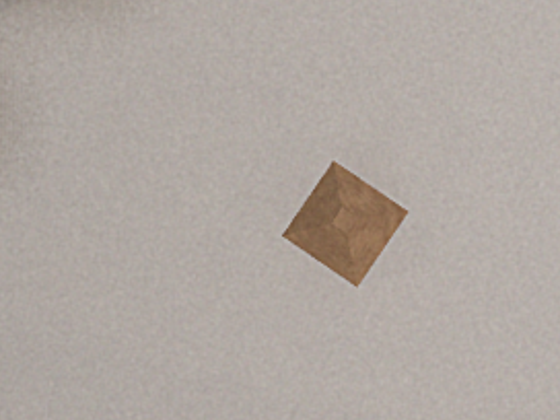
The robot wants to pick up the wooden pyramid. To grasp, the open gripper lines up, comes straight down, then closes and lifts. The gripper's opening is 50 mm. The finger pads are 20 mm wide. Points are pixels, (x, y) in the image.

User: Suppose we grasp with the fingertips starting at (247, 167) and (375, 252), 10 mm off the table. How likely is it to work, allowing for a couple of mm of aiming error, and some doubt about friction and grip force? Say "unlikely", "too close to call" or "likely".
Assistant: too close to call
